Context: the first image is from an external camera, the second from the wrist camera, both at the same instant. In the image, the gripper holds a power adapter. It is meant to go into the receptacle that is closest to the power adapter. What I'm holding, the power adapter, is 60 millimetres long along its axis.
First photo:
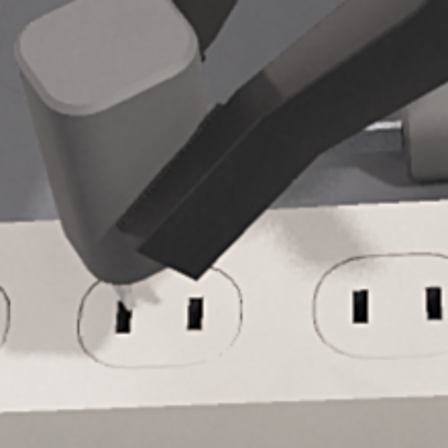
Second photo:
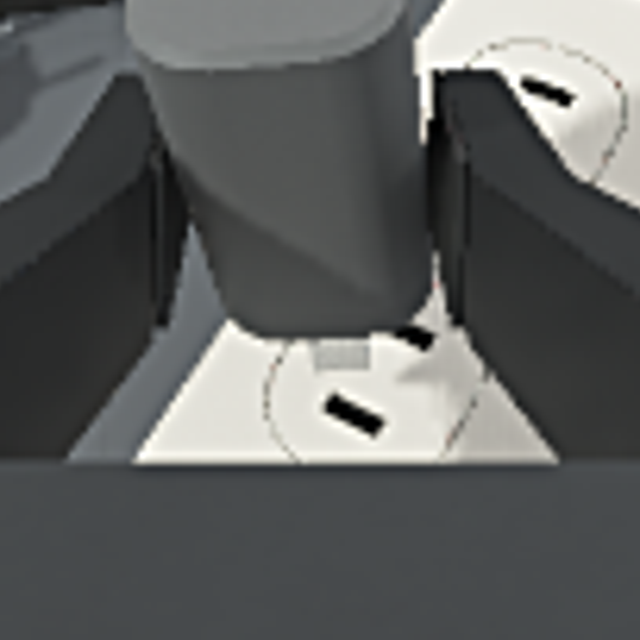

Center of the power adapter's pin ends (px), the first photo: [157, 280]
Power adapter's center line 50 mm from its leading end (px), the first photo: [113, 86]

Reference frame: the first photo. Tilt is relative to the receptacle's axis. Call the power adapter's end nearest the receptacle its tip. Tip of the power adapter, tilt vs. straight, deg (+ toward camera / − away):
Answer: -3.9°
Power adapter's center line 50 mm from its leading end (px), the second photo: [281, 20]
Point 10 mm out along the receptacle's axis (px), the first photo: [152, 279]

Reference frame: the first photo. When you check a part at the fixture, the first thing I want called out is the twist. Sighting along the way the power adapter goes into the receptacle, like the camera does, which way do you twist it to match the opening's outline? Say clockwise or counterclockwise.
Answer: clockwise

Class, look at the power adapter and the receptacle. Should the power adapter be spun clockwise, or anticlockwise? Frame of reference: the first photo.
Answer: clockwise
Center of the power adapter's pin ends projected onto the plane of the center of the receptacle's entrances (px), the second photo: [346, 369]

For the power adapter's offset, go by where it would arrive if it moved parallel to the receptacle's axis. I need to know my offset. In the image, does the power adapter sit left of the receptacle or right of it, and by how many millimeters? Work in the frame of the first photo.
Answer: Right of it, 0.8 mm

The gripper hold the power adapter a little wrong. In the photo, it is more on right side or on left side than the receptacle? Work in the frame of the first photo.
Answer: Right side
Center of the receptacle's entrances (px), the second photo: [379, 371]

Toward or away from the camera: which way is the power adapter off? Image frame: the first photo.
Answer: Toward the camera

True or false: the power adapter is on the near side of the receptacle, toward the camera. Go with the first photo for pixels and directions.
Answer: True
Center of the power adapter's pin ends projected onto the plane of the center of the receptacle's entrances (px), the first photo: [167, 331]

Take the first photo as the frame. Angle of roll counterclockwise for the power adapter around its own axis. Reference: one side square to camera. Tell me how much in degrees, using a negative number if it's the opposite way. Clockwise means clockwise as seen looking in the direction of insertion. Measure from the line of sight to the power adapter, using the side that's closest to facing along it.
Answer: 17.9
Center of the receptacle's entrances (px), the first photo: [159, 315]
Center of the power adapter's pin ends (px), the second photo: [342, 315]

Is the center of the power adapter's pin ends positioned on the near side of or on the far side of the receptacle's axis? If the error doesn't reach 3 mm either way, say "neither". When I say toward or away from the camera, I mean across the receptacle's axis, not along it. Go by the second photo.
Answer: neither
